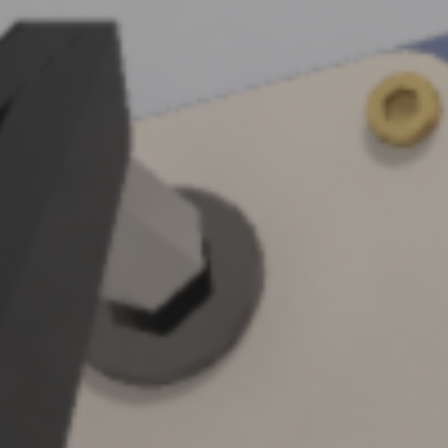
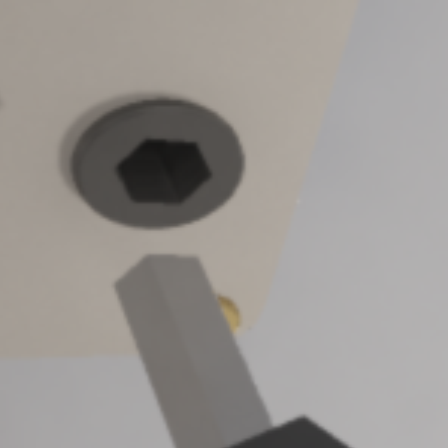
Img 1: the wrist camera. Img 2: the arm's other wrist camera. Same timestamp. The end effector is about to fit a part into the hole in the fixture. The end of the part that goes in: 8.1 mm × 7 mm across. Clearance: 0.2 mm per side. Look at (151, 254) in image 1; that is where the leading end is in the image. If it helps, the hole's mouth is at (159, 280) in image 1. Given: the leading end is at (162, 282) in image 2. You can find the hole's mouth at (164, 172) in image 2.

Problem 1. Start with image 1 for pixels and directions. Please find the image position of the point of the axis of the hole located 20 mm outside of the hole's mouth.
(54, 205)
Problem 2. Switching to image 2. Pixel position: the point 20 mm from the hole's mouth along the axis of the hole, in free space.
(221, 304)
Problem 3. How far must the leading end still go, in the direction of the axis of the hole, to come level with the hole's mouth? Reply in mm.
12.7 mm
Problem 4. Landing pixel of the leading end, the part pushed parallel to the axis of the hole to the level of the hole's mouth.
(129, 199)
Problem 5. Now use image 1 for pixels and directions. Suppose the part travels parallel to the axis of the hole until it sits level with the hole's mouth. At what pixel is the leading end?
(210, 298)
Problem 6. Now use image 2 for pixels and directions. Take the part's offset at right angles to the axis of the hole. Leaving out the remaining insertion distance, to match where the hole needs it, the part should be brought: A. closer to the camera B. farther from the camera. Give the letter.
A
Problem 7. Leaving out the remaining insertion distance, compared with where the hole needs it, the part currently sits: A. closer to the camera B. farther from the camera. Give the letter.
B
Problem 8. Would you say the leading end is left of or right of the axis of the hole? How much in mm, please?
3.6 mm left
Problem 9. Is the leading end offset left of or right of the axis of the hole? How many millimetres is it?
3.6 mm left
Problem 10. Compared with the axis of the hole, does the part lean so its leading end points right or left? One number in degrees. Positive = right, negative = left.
0
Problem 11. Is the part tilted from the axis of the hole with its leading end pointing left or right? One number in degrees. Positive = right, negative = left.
0
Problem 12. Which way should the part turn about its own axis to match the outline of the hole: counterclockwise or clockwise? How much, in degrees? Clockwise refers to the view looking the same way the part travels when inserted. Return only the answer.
1° counterclockwise
